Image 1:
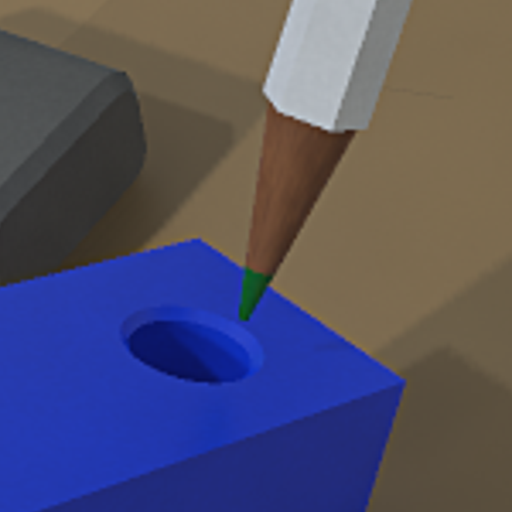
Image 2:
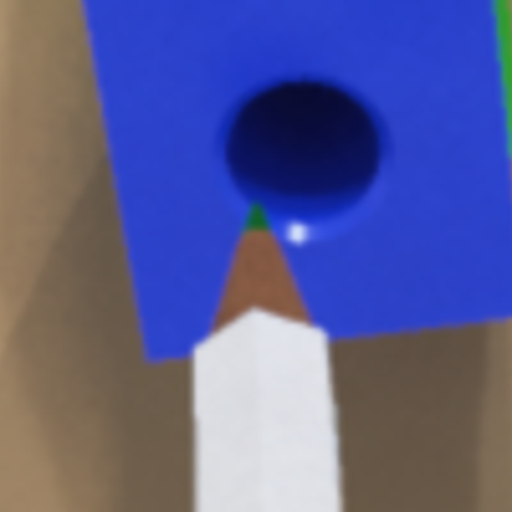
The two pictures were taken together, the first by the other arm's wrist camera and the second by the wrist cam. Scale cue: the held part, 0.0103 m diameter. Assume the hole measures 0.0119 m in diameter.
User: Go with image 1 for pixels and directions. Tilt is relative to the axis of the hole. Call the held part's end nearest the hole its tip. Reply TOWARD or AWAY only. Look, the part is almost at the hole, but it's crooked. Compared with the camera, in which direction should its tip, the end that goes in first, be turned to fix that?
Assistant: AWAY
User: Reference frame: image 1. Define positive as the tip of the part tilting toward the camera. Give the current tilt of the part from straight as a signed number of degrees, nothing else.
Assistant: 6
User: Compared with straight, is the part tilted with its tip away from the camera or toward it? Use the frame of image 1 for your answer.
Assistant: It's tilted with its tip toward the camera.
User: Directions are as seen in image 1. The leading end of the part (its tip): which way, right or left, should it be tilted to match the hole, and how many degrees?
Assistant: Right, 3°
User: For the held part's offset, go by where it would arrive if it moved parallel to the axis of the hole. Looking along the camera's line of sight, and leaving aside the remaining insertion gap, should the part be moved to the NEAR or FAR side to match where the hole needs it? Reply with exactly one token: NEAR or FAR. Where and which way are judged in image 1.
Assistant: FAR
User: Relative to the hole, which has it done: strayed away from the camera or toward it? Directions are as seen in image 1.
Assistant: toward
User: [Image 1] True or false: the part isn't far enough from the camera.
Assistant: True
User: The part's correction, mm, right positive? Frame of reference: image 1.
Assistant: -4 mm
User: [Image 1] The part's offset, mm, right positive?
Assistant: 4 mm
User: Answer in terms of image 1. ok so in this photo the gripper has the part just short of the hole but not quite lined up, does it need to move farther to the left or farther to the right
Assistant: farther to the left
